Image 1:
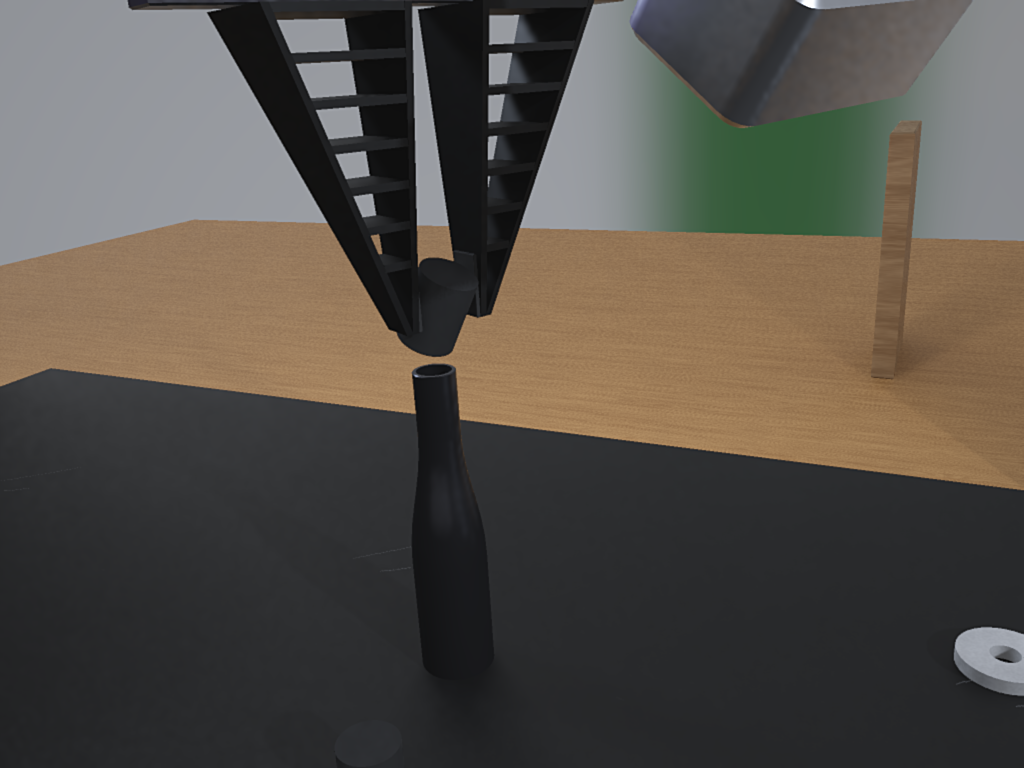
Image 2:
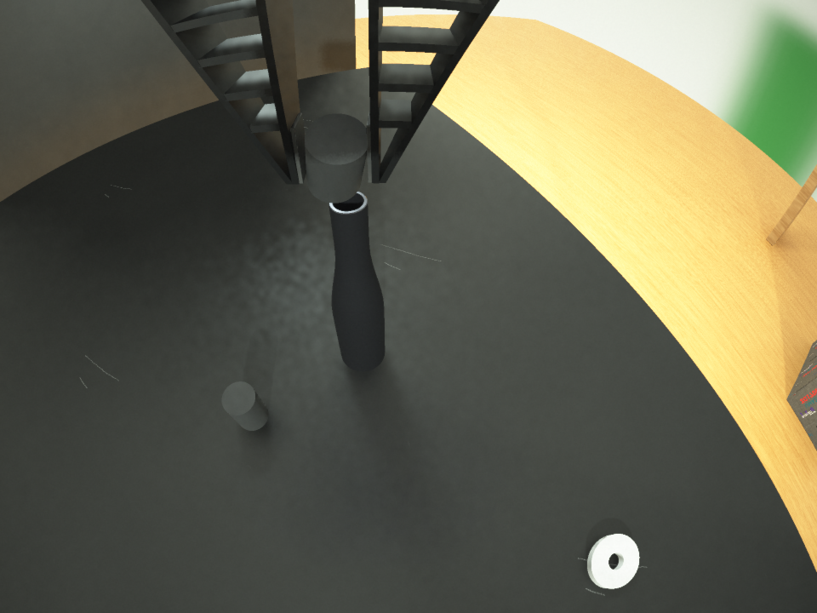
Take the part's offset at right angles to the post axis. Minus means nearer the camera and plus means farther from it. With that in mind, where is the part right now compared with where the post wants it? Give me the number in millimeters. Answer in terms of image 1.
-3.5 mm
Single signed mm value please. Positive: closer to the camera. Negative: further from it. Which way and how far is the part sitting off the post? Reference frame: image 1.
3.5
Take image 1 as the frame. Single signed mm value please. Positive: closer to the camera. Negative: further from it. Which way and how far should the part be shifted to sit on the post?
-3.5
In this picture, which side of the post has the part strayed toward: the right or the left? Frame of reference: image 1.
It has strayed toward the left.
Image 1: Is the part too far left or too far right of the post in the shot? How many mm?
Left, 1.6 mm
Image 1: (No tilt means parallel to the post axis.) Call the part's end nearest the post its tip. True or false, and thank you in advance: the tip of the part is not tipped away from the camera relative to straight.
False
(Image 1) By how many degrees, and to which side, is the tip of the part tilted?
21.4° to the left
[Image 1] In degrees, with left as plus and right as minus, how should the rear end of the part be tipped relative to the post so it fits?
+21.4°
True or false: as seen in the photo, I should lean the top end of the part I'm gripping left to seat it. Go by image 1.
True
